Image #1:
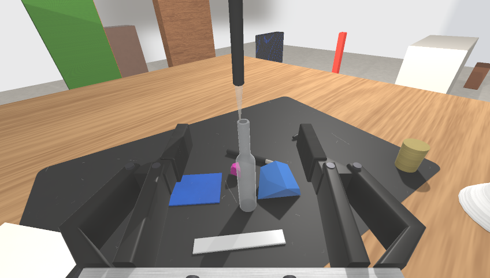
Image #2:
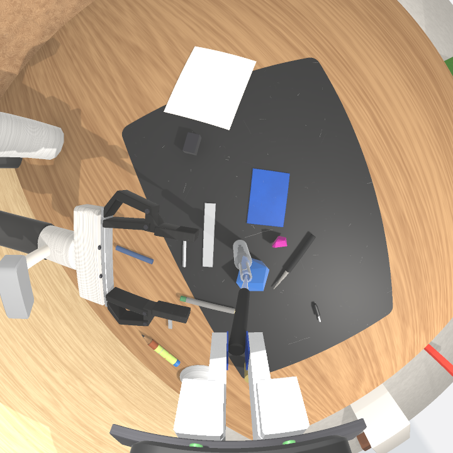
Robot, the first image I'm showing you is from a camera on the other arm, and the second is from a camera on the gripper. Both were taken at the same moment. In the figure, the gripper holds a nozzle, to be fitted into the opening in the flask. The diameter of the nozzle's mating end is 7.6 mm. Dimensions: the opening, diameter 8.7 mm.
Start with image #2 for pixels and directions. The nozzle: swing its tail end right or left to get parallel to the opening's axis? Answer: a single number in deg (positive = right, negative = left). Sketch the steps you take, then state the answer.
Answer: Tip at x=246, y=275
50 mm back along its center line: x=243, y=297
If it were straight, that would be at x=250, y=296
The difference has a component of 7.3 px left
At about 1.15 px/mm, that's 7.3 / 1.15 = 6.3 mm
Its tail end leans asin(6.3 / 50) = 7° that way, so its tip points right
Answer: +7
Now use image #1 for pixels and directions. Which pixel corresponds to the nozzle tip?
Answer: x=240, y=120
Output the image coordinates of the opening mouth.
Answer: x=243, y=121
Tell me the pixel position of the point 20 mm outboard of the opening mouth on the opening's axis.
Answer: x=242, y=103
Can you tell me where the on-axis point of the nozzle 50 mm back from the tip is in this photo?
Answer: x=238, y=74
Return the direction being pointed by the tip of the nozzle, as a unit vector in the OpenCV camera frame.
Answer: [0.01, 0.75, 0.66]
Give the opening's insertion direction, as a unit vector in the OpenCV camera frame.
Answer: [0.04, 0.83, 0.56]
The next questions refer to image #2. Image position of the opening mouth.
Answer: x=246, y=277
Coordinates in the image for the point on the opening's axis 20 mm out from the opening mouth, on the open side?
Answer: x=247, y=285
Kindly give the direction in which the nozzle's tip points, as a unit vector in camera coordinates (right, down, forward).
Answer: [0.13, -0.18, 0.98]
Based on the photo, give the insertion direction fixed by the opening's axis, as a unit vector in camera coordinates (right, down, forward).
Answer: [0.01, -0.16, 0.99]
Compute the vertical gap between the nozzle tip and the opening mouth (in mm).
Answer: 2.0 mm
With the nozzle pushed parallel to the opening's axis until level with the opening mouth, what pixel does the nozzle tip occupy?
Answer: x=246, y=274
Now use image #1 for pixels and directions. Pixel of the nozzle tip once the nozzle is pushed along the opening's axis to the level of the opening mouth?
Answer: x=240, y=121
